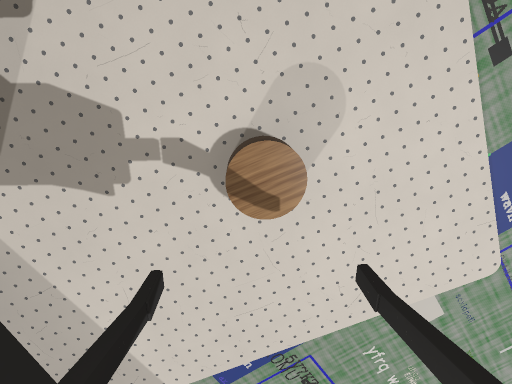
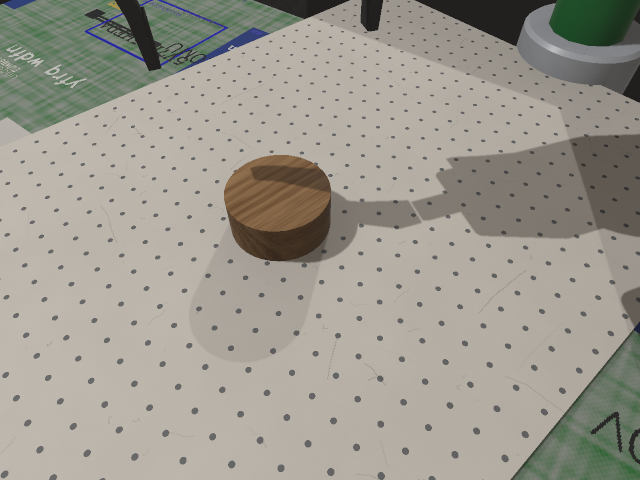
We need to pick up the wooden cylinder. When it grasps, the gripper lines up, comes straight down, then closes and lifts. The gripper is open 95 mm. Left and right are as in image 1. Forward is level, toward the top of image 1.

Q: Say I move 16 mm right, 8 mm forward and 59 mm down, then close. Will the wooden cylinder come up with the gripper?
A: No
